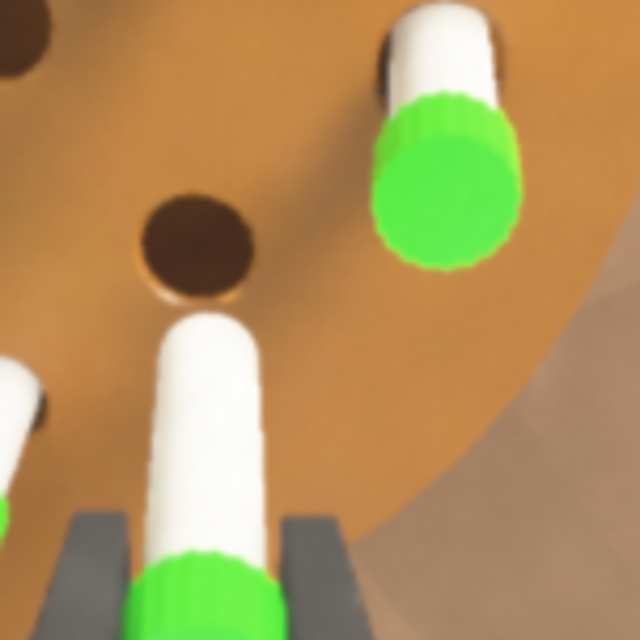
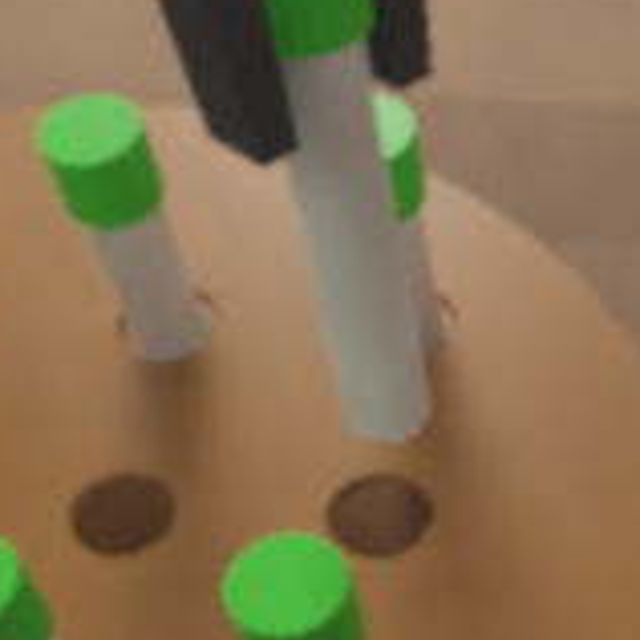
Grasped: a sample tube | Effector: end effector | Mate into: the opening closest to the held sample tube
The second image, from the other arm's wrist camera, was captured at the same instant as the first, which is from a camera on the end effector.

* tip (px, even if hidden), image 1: [208, 356]
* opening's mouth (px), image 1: [196, 252]
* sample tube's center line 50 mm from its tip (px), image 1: [204, 561]
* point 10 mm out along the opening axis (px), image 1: [188, 285]
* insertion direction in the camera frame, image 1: [0.13, -0.61, 0.78]
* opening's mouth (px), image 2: [379, 515]
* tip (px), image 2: [389, 415]
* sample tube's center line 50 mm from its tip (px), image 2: [322, 100]
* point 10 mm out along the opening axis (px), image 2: [368, 475]
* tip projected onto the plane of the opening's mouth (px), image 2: [413, 511]
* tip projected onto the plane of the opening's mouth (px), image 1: [224, 275]
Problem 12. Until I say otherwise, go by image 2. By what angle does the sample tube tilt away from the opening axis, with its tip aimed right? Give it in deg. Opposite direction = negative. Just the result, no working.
-2.0
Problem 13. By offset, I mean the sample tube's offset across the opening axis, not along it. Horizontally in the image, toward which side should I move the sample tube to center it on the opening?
The left.
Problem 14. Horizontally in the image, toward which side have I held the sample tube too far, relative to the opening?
The right.
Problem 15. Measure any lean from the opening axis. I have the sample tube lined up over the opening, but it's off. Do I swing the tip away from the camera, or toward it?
Away from the camera.
